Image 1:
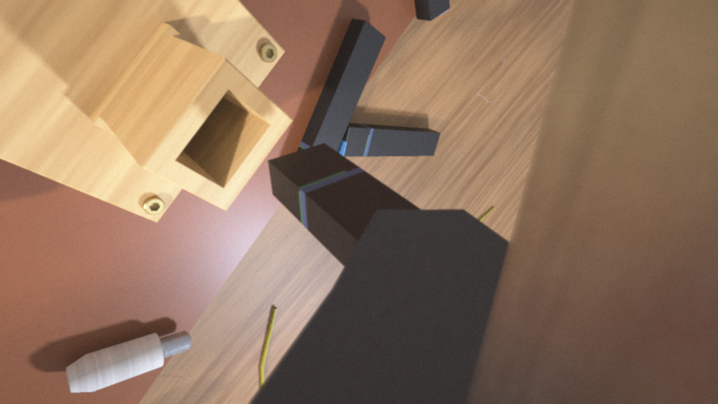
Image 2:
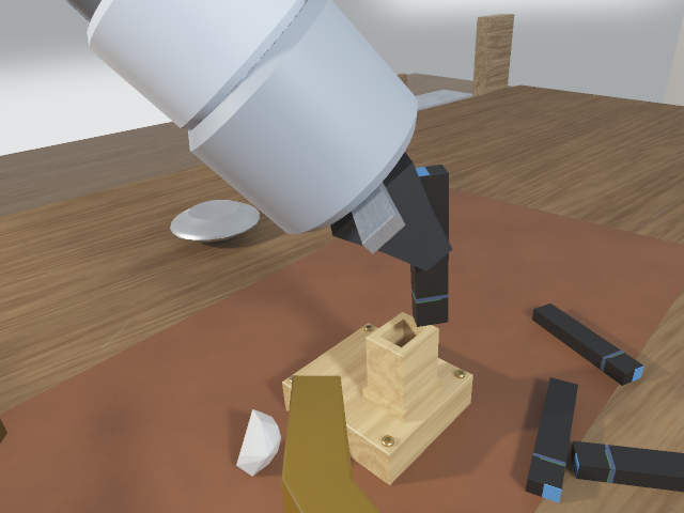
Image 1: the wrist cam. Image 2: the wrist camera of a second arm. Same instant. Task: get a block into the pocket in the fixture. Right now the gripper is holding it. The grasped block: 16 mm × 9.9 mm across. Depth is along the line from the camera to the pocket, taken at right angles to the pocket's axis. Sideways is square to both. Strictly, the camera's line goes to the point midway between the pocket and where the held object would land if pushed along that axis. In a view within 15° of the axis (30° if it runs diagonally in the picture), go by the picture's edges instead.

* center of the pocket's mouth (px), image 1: [226, 141]
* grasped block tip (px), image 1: [298, 168]
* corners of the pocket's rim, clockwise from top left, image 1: [228, 89], [270, 124], [223, 188], [174, 160]
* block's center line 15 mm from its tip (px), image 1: [330, 194]
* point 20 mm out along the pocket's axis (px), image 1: [265, 170]
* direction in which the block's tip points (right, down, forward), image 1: [-0.60, -0.48, 0.64]
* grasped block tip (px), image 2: [430, 319]
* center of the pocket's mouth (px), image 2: [402, 332]
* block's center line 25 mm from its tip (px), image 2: [429, 278]
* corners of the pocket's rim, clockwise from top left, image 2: [379, 336], [403, 318], [425, 328], [401, 347]
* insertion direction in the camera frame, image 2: [0.05, 0.88, 0.47]
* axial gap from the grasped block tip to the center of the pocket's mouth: 12 mm
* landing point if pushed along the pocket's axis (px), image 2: [429, 338]
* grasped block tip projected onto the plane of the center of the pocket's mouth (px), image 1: [274, 152]

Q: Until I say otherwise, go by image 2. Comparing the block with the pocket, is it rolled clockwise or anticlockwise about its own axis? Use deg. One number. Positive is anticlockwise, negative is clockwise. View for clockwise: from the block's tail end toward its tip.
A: -39.7

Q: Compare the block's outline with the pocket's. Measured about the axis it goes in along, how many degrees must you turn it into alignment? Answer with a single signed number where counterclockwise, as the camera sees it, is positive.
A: +39.7 degrees

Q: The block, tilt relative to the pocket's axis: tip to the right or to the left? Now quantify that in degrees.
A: 2.5° right

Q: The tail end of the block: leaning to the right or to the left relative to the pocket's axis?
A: left

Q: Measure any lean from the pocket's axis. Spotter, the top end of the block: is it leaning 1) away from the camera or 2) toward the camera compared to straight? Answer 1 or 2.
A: 2

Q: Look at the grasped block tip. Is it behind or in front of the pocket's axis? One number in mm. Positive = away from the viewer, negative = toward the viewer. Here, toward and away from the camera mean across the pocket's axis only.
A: -4

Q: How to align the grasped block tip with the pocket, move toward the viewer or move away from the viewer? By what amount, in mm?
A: 4 mm away

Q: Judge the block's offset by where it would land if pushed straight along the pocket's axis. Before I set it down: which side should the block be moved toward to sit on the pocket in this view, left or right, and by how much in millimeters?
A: Left, 14 millimeters

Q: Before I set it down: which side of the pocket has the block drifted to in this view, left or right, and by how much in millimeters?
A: Right, 14 millimeters
